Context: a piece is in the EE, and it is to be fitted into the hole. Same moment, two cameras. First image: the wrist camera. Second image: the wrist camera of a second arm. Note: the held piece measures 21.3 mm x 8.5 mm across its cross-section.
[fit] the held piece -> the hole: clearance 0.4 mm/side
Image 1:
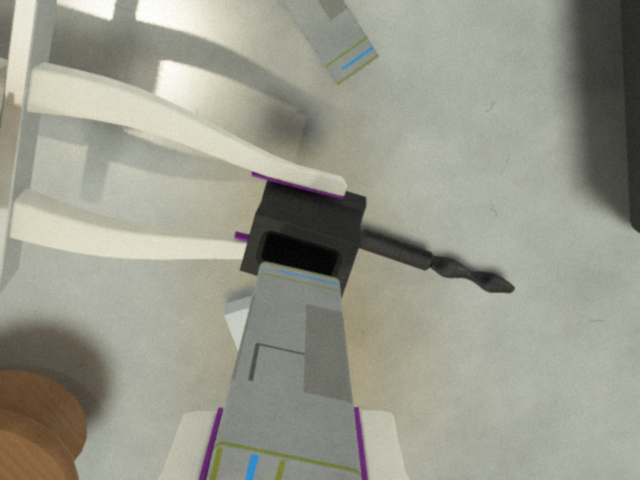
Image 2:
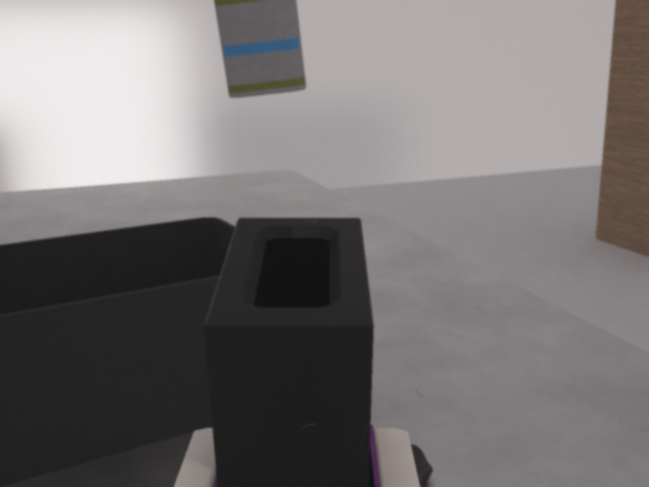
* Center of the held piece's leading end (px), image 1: [297, 284]
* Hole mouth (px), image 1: [298, 258]
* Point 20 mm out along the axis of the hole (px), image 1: [291, 286]
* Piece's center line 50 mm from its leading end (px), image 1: [291, 371]
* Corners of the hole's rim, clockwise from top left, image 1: [267, 233], [339, 255], [329, 282], [259, 261]
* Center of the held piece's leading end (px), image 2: [270, 81]
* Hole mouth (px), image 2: [294, 261]
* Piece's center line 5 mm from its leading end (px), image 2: [264, 38]
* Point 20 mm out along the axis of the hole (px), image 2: [291, 112]
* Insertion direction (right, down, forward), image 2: [0.00, 0.91, 0.41]
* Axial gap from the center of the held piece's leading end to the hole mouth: 23.6 mm
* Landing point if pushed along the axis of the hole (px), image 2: [276, 257]
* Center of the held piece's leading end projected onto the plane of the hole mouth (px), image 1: [305, 251]
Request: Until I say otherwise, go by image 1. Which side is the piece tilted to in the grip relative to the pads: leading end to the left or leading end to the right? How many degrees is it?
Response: 0°
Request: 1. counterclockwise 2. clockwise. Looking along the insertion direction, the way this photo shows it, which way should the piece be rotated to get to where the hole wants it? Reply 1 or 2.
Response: 2
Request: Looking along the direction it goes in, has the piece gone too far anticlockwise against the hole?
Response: Yes
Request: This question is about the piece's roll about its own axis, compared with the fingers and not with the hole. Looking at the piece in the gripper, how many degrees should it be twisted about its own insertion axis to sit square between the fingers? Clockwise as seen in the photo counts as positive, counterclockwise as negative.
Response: -14°
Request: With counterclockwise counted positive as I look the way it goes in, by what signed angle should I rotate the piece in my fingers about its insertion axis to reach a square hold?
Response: 14°
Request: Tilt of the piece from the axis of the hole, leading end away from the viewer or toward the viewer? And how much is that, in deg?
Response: Away, 6°
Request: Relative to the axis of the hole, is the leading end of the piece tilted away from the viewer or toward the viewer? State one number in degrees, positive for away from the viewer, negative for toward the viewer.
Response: 6
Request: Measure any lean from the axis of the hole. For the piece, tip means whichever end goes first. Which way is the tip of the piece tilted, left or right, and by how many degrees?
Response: Left, 3 degrees
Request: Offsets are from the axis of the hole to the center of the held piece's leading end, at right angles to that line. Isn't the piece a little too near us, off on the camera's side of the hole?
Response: Yes
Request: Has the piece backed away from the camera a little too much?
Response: No
